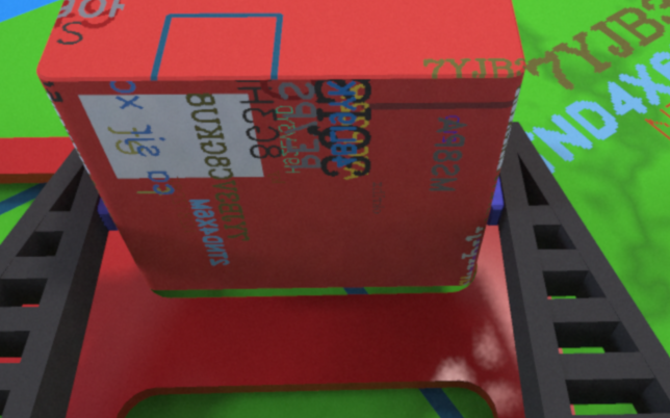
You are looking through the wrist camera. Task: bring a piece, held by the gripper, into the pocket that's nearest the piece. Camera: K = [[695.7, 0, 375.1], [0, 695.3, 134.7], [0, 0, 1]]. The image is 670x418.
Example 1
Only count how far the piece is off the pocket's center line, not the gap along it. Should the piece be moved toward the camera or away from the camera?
away from the camera
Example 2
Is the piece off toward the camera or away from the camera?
toward the camera
